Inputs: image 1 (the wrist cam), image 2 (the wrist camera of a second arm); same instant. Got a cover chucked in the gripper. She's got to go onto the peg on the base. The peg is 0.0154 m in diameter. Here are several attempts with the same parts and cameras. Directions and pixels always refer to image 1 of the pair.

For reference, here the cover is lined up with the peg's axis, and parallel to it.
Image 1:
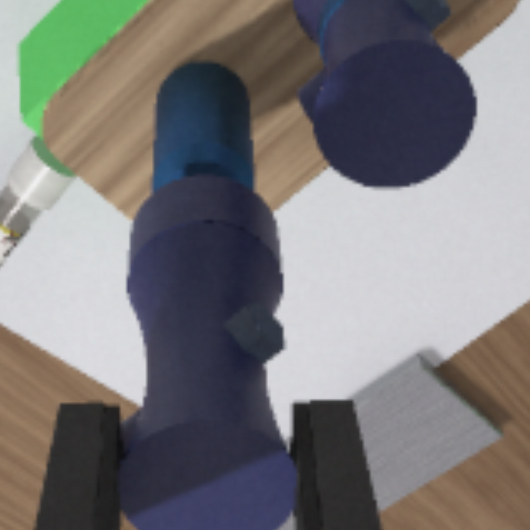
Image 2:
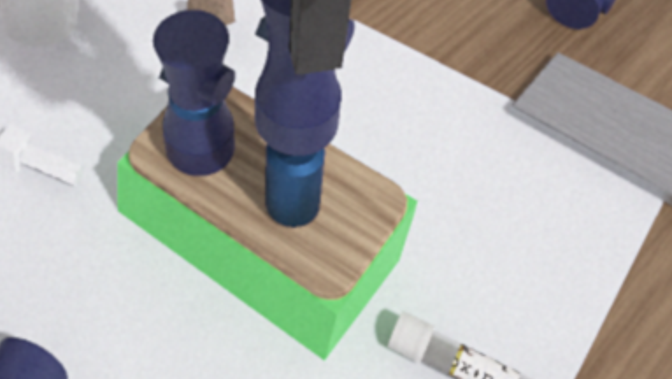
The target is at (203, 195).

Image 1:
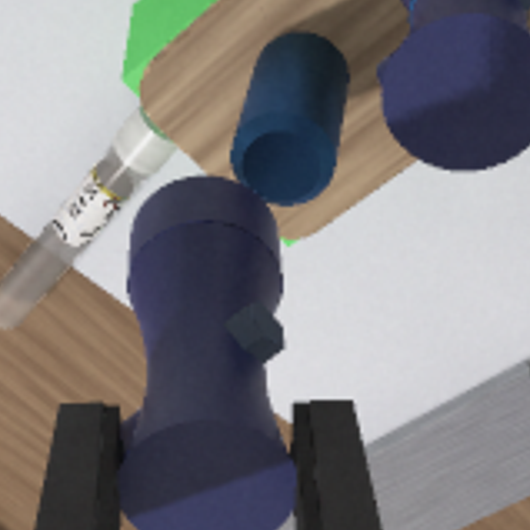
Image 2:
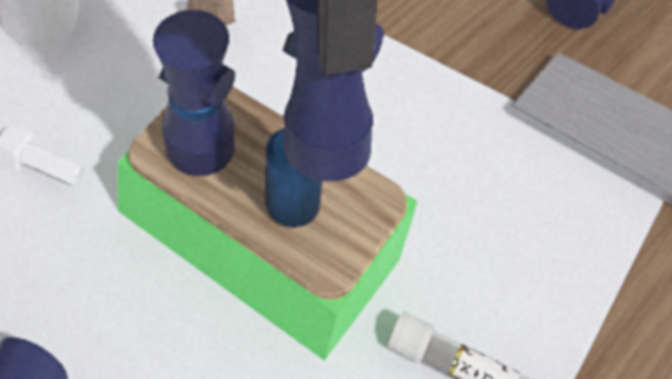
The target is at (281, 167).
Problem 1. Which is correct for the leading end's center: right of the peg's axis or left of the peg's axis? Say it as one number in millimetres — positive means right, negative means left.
-8.0
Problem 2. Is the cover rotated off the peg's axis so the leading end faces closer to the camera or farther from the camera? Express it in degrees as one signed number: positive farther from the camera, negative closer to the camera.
2
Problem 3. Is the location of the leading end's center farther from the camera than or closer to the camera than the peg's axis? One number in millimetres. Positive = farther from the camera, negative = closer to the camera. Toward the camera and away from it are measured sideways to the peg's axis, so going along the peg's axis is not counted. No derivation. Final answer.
7.4

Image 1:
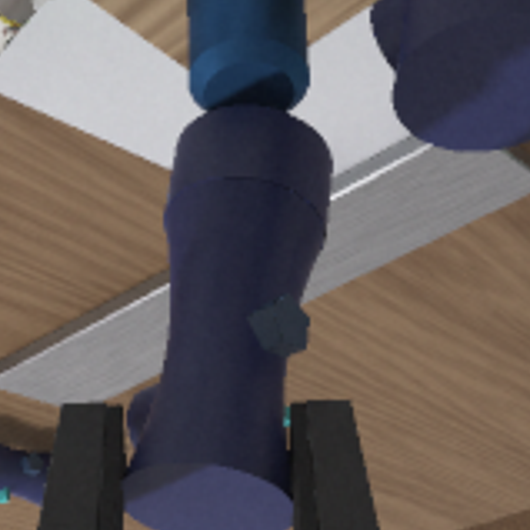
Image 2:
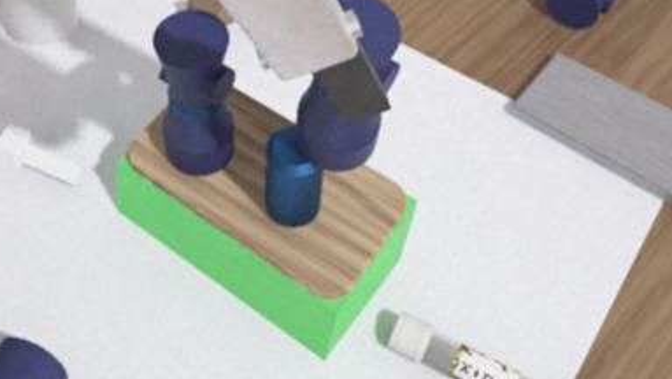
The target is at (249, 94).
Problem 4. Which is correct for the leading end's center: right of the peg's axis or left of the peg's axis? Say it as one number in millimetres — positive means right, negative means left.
0.3
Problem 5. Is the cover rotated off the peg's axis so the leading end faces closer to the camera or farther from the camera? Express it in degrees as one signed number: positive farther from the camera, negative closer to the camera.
1
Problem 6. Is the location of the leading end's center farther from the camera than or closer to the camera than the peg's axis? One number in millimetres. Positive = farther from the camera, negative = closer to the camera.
10.7

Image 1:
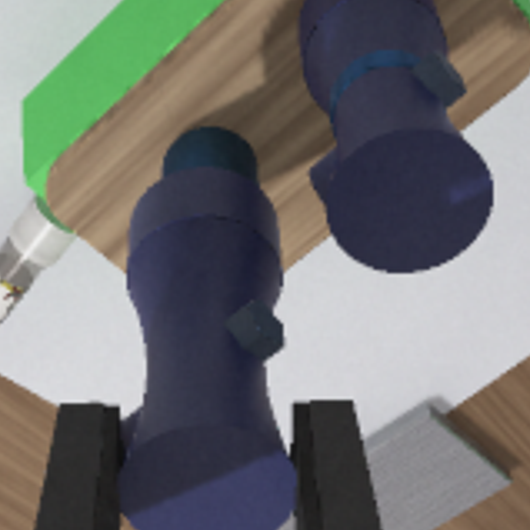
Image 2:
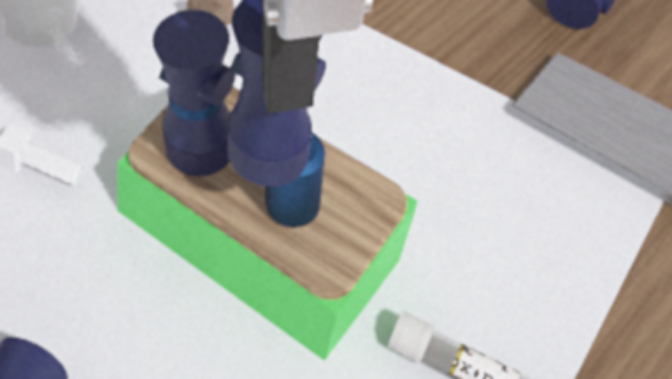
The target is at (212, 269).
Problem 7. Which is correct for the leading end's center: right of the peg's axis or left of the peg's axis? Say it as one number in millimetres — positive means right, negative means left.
-1.0
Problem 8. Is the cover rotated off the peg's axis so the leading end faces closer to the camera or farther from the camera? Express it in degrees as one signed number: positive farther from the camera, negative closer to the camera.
-2
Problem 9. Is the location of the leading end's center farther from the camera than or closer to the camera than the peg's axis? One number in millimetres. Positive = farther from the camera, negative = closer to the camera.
-7.3

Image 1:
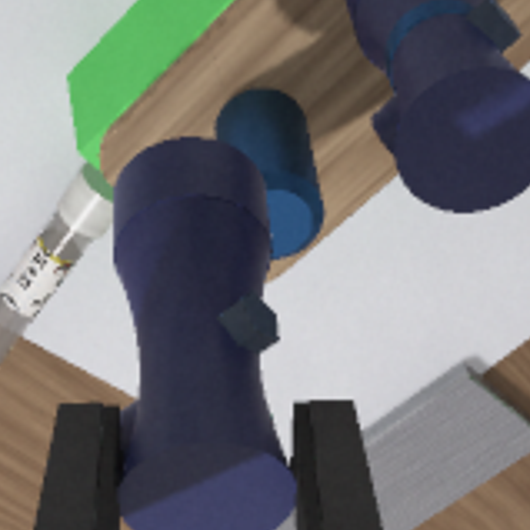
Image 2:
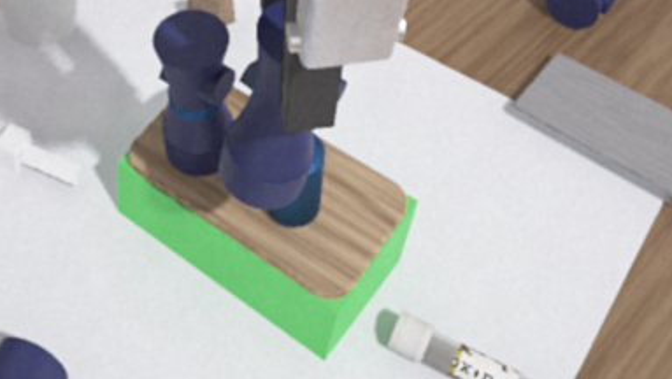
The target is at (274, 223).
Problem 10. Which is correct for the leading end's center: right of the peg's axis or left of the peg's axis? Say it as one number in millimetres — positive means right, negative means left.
-11.5
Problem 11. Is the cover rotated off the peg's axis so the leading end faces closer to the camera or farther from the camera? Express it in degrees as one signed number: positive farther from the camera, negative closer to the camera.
-10
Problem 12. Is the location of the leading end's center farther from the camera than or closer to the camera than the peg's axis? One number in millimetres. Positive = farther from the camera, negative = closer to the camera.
-12.0

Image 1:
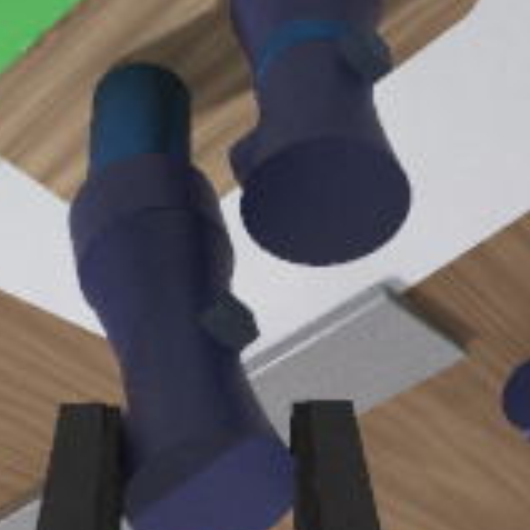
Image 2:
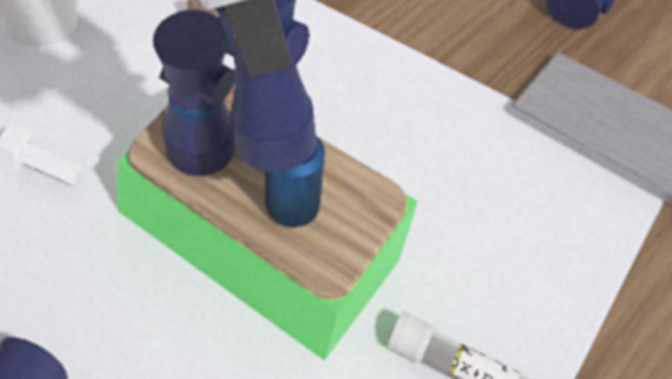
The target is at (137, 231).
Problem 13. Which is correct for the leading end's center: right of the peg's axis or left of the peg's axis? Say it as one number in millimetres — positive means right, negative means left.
0.7
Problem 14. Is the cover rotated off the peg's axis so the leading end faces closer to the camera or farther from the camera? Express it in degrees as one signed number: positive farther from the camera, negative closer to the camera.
5
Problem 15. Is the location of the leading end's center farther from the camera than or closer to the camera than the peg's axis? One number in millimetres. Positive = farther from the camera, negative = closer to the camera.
-4.9
